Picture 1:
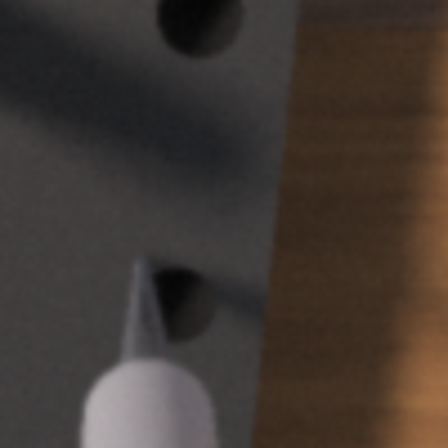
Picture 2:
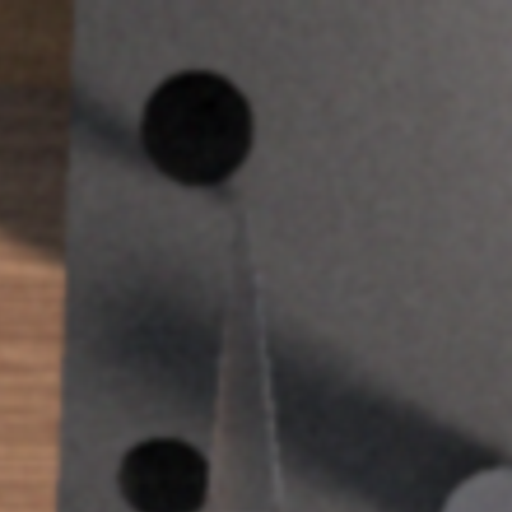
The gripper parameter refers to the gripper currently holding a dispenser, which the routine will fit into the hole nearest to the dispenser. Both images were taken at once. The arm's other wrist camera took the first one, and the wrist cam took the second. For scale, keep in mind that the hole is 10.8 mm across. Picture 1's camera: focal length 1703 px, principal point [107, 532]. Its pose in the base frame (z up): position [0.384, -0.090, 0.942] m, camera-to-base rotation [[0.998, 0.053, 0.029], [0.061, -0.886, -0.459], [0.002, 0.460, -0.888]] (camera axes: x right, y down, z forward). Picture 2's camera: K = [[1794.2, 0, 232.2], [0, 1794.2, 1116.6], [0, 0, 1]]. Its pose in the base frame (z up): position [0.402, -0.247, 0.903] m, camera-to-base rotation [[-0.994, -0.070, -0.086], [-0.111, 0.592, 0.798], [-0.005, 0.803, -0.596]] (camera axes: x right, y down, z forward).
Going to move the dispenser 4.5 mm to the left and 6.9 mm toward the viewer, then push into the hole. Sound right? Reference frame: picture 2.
Yes. It's already straight, so go ahead.
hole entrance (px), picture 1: [175, 305]
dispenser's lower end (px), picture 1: [141, 262]
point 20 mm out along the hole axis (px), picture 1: [181, 361]
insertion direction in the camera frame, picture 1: [0.00, -0.46, 0.89]
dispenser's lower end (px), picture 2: [243, 217]
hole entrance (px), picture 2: [197, 129]
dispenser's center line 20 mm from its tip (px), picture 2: [243, 335]
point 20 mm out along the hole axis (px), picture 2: [193, 238]
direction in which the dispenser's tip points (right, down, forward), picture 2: [0.00, -0.82, 0.57]
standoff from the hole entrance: 2.4 mm
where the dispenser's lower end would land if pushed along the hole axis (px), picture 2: [243, 204]
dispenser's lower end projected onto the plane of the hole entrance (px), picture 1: [141, 256]

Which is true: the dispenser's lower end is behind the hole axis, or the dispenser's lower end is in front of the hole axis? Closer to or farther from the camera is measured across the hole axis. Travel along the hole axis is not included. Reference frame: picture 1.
in front

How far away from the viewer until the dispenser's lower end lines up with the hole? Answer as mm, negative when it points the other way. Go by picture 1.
7.2
